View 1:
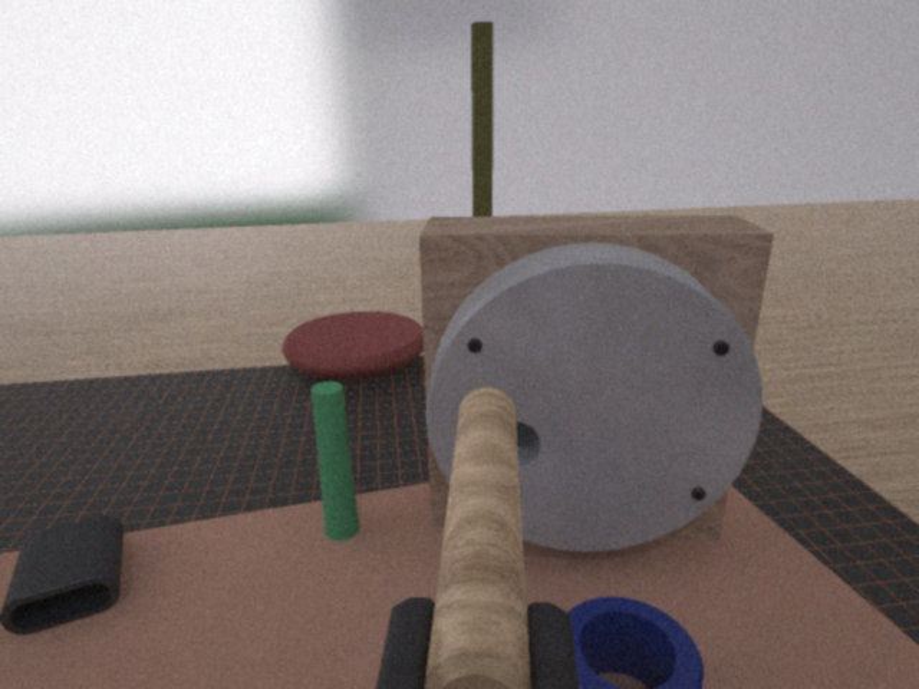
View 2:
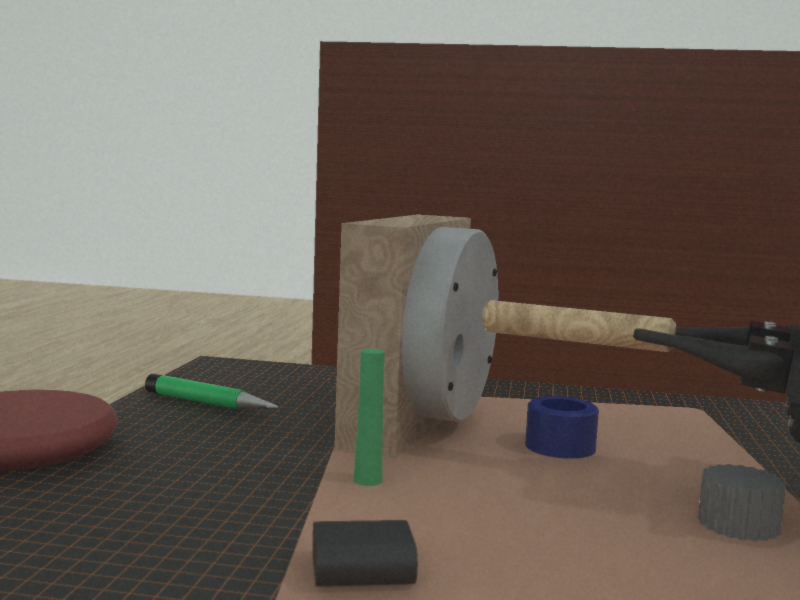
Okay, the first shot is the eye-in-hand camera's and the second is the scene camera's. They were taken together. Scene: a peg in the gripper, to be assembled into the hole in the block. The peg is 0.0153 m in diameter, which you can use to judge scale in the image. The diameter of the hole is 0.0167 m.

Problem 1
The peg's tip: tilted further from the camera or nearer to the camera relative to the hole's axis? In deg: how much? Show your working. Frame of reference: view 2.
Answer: If it were straight, the peg would be seen about 75° from end-on
It's seen about 75° from end-on
Its back end leans 75 - 75 = 0°
Answer: 0°
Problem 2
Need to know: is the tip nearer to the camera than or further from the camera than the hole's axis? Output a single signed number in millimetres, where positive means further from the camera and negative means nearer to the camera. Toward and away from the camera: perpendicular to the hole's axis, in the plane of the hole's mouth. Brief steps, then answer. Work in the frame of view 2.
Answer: View 2: tip at (485, 315), hole at (458, 350)
View 1: tip at (487, 409), hole at (513, 444)
Let g be the gap along the axis, d the offset away from view 2's camera, and s the offset downward in view 2
s ≈ -18.3 mm
In view 2 it looks 10.9 mm out along the axis: 0.96 g + 0.29 d + 0.01 s = 10.9
In view 1 it looks -7.0 mm across the axis (right is positive): 0.97 d - 0.23 s = -7.0
Solving: g = 15.0 mm, d = -11.6 mm
Answer: -11.6
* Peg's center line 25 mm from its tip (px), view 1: (485, 459)
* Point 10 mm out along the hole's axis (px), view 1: (514, 462)
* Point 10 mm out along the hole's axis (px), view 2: (477, 352)
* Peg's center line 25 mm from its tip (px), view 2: (536, 321)
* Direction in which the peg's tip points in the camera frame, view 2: [-0.93, -0.10, 0.35]
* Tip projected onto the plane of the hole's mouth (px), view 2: (455, 312)
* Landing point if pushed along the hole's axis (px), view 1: (488, 385)
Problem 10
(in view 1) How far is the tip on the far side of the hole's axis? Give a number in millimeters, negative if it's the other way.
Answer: -20.2
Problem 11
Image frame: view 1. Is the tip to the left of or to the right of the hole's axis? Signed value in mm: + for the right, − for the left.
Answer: -7.8
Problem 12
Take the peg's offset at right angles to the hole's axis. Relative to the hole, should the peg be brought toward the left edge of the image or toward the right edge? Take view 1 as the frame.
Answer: It should be brought toward the right edge.
